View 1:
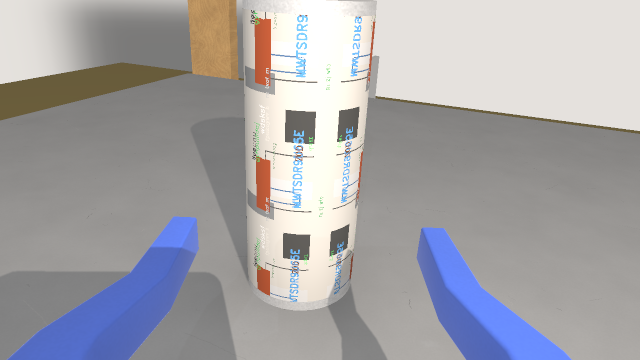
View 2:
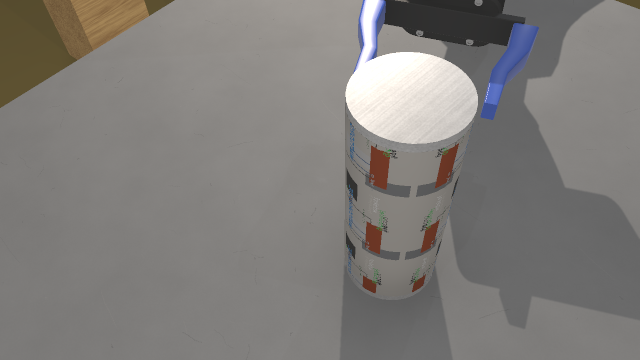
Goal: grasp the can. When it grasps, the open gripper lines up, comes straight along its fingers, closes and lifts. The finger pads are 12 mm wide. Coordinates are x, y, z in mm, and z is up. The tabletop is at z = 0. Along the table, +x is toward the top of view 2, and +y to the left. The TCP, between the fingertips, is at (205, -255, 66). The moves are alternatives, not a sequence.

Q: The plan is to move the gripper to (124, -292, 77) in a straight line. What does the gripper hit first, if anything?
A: The can

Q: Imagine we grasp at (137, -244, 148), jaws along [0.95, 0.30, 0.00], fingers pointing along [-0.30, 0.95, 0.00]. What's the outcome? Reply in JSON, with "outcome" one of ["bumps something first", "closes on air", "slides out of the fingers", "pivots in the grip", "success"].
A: {"outcome": "closes on air"}

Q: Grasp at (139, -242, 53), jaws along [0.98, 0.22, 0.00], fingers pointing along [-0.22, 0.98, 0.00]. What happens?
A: It's held firmly, and lifts cleanly.

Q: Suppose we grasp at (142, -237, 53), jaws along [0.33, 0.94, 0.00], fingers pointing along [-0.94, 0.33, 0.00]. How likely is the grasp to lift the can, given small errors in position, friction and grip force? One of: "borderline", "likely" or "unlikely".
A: likely

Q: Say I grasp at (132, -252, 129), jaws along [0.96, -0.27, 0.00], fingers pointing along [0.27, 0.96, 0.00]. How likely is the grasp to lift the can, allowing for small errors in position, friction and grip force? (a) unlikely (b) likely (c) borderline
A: a

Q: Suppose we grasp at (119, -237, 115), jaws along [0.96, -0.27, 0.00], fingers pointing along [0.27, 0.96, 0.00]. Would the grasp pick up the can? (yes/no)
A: no

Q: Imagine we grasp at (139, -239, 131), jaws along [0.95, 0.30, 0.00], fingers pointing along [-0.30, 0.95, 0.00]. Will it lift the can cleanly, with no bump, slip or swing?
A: Yes

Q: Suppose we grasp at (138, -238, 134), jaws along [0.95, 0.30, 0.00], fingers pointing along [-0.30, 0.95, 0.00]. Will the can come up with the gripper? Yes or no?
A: Yes

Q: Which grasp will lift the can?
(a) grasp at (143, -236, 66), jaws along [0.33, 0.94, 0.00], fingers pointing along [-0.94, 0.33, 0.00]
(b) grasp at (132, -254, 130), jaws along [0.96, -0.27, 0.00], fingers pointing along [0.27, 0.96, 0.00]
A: (a)

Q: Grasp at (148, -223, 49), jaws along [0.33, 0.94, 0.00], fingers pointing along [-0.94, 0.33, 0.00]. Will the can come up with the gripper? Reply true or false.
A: false

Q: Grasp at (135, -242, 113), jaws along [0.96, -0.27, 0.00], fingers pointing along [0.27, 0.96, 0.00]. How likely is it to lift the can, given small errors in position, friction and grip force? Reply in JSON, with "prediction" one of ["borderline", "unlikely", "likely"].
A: {"prediction": "likely"}
